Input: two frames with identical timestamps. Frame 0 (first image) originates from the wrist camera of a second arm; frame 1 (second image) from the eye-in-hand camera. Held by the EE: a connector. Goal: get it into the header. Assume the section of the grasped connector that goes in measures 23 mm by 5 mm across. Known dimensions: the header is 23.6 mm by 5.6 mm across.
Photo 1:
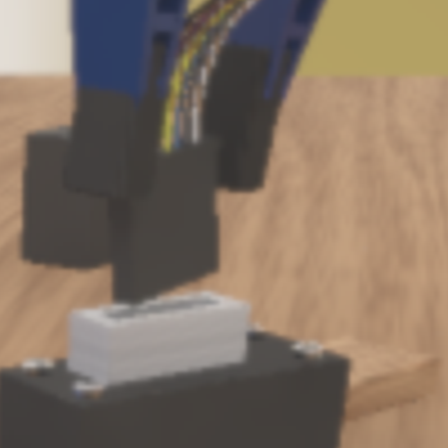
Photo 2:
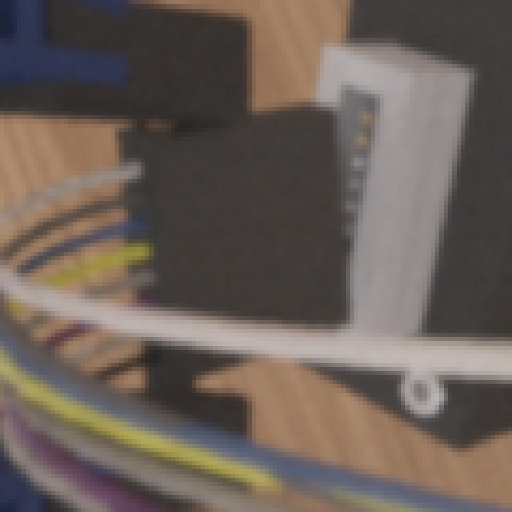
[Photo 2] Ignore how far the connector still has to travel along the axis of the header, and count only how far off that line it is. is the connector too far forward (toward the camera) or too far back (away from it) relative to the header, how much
too far forward, 2 mm
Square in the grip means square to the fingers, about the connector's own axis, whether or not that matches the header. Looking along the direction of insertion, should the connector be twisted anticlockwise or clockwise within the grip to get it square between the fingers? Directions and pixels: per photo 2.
anticlockwise
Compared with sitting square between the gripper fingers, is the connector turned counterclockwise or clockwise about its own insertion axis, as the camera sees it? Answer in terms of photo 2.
Clockwise
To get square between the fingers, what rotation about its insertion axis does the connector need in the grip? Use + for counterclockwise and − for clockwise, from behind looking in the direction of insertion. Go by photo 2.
5°
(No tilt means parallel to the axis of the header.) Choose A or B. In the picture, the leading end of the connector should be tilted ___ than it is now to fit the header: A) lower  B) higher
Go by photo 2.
A
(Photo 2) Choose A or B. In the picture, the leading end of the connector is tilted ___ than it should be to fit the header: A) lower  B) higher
B
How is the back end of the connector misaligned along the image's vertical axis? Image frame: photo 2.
Tilted down
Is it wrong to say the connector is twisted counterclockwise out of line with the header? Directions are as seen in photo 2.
No
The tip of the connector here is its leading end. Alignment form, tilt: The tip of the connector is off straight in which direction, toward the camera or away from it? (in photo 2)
The tip is off straight by 5° toward the camera.
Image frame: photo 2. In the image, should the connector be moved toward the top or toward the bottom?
Top
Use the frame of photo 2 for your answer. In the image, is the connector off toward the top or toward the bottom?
Bottom
